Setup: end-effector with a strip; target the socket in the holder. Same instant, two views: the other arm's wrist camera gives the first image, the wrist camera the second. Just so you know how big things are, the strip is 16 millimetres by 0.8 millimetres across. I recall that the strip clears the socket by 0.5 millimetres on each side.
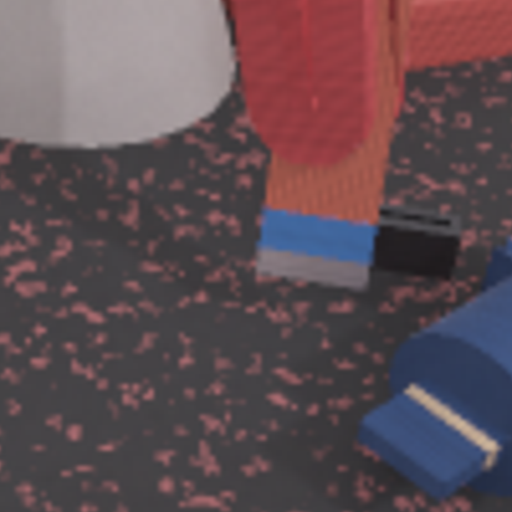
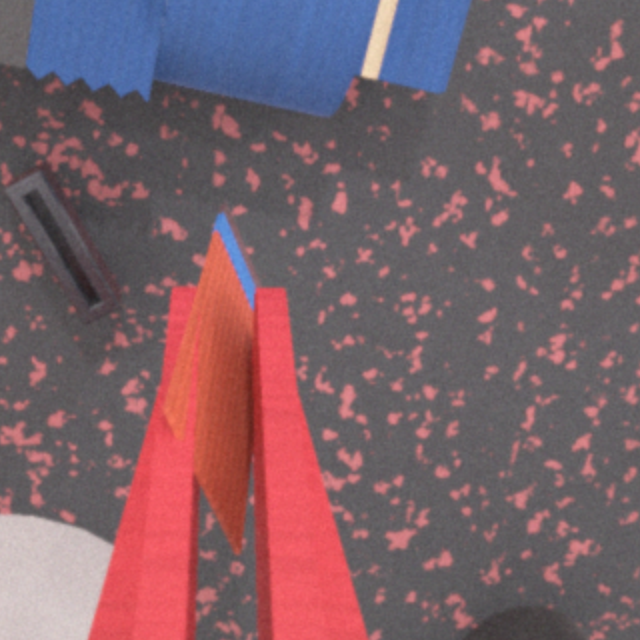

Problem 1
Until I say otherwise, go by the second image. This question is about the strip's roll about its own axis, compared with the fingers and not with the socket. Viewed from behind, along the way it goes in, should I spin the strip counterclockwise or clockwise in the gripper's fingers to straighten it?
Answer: clockwise

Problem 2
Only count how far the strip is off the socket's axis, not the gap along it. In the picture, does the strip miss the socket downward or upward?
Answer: It misses downward in the picture.

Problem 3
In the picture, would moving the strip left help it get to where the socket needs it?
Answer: Yes

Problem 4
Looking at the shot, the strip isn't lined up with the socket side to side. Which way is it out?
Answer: Right

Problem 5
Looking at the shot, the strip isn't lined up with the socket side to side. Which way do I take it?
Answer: Left

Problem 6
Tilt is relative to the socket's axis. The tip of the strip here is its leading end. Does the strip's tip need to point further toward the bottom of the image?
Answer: Yes

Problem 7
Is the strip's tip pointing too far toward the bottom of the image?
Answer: No

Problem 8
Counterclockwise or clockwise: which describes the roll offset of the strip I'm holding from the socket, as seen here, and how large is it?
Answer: Clockwise, 4°.

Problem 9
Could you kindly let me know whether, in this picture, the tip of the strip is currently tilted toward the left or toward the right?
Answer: The tip is tilted toward the right.
